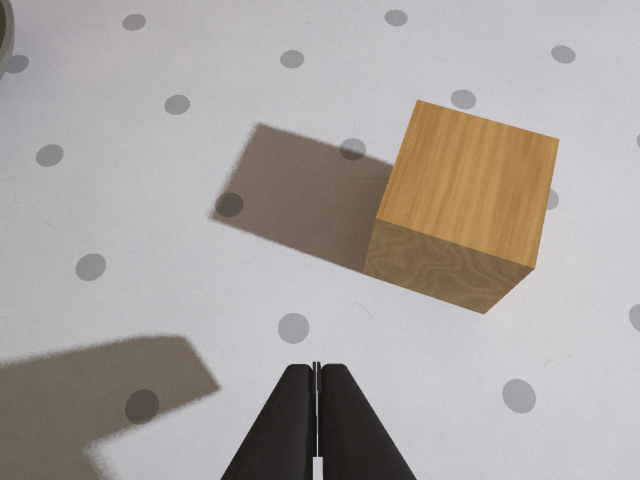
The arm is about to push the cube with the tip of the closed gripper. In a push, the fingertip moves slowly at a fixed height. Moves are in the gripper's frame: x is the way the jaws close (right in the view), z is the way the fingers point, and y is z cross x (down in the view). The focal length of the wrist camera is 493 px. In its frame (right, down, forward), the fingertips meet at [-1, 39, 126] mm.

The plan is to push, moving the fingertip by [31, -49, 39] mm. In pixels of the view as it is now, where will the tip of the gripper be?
[416, 179]

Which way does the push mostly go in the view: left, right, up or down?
up

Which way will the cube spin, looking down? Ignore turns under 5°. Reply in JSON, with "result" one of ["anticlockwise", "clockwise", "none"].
{"result": "clockwise"}

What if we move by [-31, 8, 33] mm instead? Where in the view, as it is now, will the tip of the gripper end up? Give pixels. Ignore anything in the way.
[220, 359]

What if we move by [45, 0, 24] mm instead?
[463, 347]
